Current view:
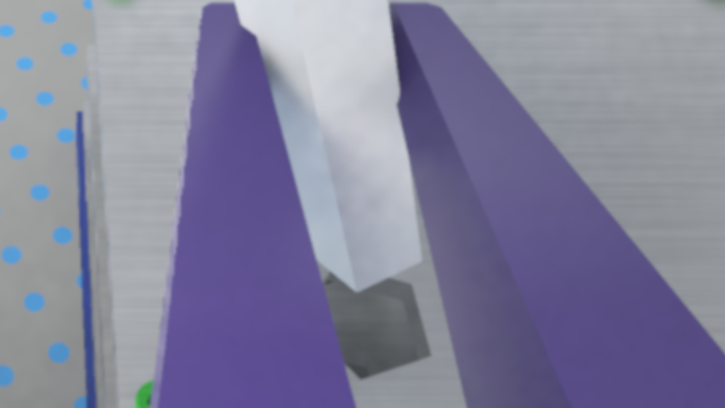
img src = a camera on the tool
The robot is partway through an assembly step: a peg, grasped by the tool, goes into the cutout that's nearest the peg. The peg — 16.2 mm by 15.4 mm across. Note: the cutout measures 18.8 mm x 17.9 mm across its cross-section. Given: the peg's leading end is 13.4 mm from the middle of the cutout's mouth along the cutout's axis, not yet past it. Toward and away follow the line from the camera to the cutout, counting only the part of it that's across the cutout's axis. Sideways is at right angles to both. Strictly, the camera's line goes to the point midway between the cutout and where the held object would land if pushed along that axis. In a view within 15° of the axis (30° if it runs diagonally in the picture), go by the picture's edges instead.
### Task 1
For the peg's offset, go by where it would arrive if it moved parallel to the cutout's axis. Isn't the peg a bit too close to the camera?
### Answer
No
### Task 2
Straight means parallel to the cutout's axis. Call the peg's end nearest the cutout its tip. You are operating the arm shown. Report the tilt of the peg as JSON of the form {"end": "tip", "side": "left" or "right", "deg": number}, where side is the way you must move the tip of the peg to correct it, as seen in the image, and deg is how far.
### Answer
{"end": "tip", "side": "left", "deg": 16}
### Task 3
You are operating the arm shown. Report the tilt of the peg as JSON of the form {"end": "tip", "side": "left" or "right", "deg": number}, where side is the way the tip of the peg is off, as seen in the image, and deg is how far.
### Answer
{"end": "tip", "side": "right", "deg": 16}
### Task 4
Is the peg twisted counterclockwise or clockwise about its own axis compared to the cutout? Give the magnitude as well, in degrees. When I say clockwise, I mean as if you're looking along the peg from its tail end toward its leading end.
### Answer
0 degrees
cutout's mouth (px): (367, 319)
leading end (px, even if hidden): (363, 240)
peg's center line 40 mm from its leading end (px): (328, 62)
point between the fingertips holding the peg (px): (314, 16)
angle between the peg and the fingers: 91 degrees
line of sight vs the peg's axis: 31 degrees
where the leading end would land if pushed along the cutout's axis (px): (343, 288)
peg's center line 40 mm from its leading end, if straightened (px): (444, 56)
